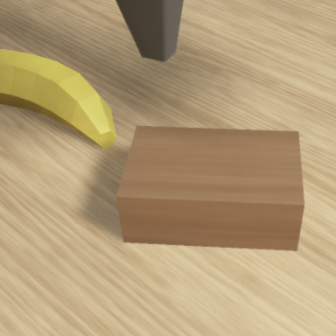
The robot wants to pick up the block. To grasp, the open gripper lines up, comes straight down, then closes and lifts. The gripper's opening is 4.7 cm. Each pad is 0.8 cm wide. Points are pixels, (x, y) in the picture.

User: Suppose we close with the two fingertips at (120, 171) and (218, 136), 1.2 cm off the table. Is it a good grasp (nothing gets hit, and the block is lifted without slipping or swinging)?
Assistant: No.
